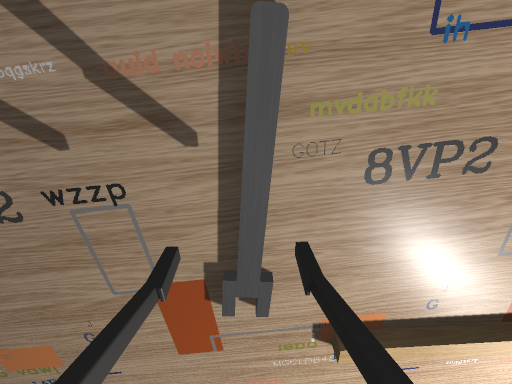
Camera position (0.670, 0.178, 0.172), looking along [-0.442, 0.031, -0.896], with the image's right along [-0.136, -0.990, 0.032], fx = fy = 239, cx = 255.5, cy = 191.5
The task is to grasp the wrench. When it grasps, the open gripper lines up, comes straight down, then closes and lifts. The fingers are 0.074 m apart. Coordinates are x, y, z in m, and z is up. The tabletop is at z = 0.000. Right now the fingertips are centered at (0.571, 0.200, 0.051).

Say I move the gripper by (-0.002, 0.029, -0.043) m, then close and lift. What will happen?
A finger hits the wrench on the way in.

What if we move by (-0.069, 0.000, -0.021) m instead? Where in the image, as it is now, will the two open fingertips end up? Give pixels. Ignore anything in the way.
(208, 299) and (295, 295)

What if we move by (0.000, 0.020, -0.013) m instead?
(155, 243) and (262, 239)

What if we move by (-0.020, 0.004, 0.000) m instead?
(181, 275) and (290, 271)

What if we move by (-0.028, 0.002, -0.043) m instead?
(199, 244) and (285, 241)
